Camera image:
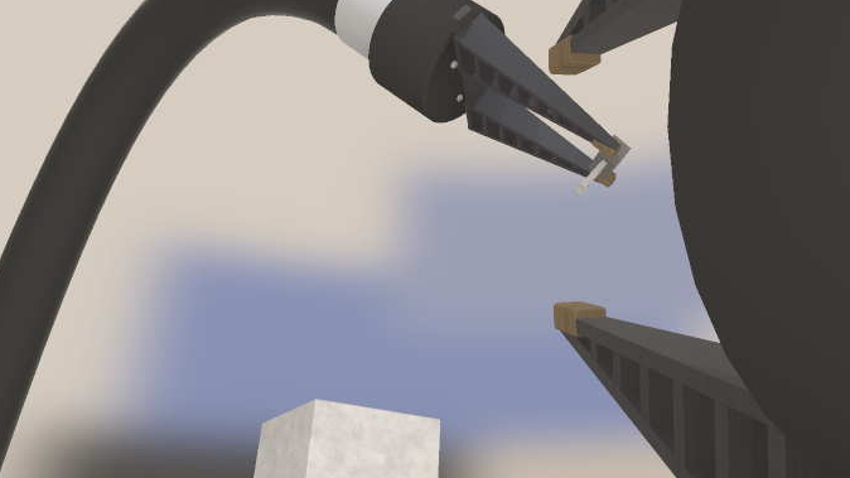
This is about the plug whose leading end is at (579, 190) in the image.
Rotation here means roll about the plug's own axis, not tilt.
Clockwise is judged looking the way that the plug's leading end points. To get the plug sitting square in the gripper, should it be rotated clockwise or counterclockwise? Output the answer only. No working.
Clockwise
